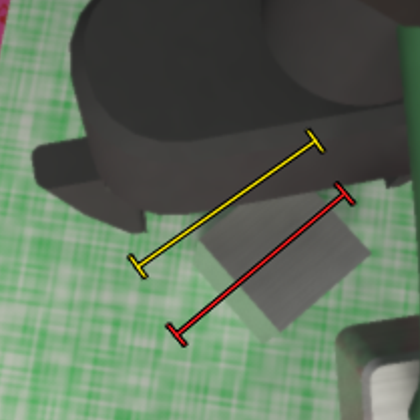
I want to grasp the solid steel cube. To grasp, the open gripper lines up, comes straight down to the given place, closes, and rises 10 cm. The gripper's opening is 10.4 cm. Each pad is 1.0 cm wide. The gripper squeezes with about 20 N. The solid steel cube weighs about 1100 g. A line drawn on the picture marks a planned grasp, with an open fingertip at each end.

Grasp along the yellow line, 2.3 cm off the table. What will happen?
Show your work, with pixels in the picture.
Open fingertips: (137, 266) and (315, 140)
Way in: clear.
Between the pads: nothing. They close 0.2 cm to the side of it.
Answer: The fingers miss it, and close on air.
